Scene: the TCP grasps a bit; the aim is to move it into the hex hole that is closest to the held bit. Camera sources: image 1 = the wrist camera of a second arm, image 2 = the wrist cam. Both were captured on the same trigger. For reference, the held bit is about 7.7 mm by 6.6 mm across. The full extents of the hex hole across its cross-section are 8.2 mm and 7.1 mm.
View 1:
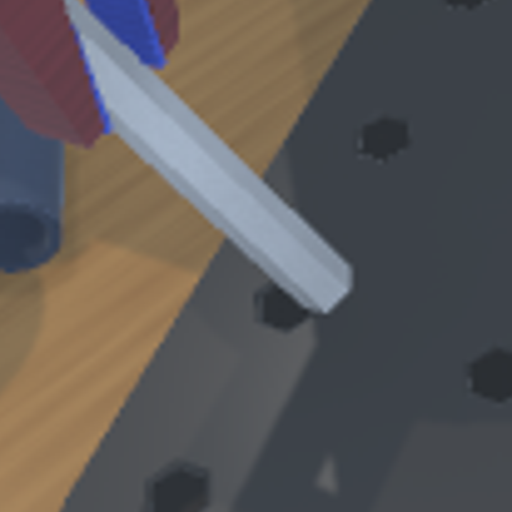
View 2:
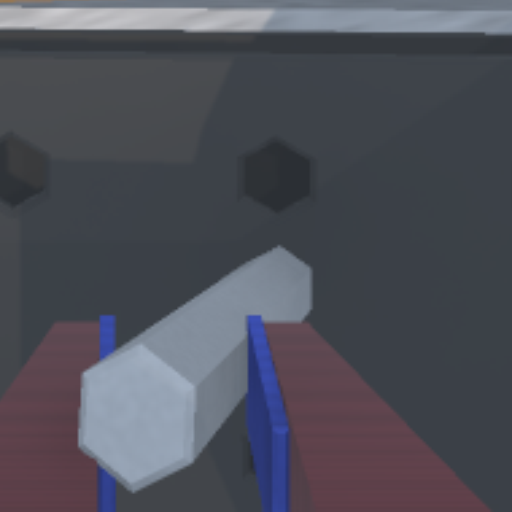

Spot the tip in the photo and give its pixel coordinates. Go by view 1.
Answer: (328, 288)
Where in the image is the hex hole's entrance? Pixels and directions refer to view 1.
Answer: (286, 302)
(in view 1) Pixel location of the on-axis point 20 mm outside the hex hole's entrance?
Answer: (249, 213)
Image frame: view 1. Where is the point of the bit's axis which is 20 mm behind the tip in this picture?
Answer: (240, 204)
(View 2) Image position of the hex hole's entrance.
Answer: (276, 180)
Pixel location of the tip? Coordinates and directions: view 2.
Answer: (279, 285)
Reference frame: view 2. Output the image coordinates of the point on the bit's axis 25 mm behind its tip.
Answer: (243, 317)
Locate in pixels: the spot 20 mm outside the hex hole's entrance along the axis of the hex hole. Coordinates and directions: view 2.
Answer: (279, 260)
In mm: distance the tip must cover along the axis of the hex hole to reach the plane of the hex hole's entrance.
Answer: 7.3 mm
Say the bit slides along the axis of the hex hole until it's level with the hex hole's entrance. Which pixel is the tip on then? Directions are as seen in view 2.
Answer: (278, 254)
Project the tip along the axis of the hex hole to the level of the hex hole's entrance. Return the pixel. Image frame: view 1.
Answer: (340, 320)
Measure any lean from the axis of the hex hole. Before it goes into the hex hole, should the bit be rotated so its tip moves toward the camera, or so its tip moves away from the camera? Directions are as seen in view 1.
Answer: It should be rotated so its tip moves away from the camera.
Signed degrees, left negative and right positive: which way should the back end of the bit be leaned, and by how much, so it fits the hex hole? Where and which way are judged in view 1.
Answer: +18°
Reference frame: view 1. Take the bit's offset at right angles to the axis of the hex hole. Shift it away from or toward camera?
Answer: Away
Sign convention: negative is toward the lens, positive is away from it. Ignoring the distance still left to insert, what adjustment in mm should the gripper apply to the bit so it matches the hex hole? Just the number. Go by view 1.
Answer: 5.8
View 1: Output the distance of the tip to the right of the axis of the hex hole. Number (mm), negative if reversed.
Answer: 5.6
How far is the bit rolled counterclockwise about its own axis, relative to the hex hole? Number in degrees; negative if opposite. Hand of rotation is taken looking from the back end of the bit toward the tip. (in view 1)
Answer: -2
